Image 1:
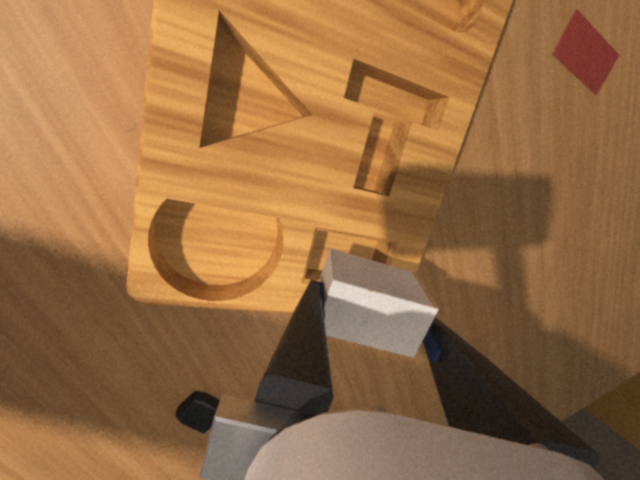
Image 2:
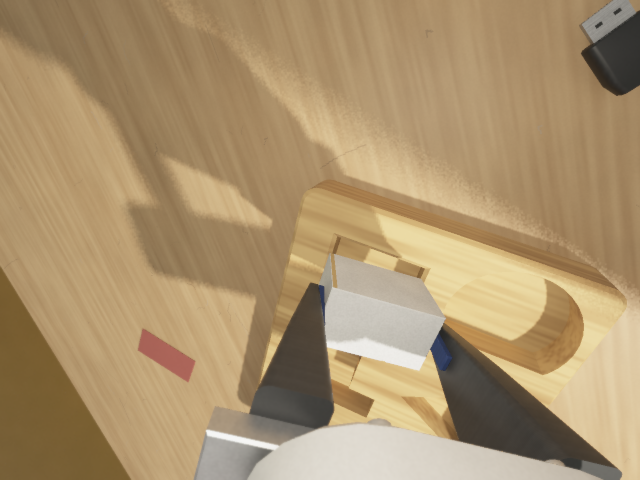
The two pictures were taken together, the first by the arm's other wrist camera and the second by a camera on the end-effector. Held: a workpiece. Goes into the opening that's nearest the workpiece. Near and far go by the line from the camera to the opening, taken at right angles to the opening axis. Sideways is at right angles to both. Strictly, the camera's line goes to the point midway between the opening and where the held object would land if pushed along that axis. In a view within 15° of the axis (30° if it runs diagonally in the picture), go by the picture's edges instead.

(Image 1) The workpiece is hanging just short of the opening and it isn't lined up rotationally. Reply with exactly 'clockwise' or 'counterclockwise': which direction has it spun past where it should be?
clockwise

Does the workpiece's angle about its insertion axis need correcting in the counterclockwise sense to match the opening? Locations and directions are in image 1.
Yes.

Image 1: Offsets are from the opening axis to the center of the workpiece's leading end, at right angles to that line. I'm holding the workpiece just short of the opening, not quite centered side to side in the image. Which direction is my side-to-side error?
Leftward.

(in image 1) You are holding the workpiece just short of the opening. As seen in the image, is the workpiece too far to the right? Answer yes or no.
No

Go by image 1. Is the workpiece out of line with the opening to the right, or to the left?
left

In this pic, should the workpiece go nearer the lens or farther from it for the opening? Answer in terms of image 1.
Nearer

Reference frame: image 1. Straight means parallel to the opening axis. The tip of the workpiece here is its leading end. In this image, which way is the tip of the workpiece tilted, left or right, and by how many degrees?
Right, 13 degrees

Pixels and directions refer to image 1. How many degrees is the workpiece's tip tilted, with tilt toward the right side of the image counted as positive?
13°
